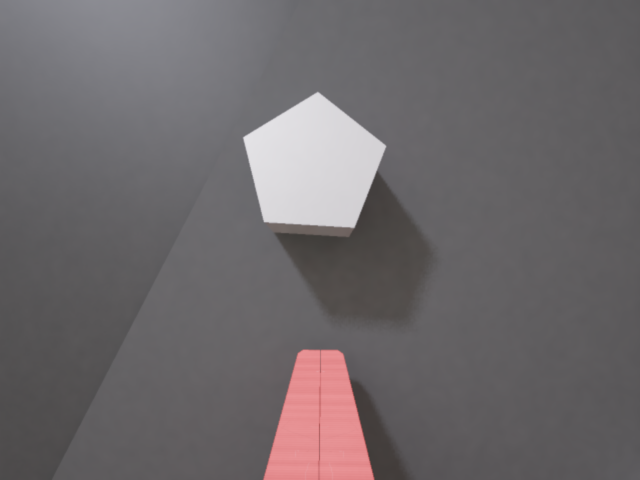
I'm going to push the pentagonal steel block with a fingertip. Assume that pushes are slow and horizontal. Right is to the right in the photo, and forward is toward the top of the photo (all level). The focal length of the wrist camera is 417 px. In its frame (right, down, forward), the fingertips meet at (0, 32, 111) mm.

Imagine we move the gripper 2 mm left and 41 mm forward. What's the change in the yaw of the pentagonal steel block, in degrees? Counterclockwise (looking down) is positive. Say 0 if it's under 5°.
0

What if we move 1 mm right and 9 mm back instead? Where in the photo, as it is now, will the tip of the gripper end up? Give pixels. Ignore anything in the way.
(324, 394)

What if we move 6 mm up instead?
(320, 363)
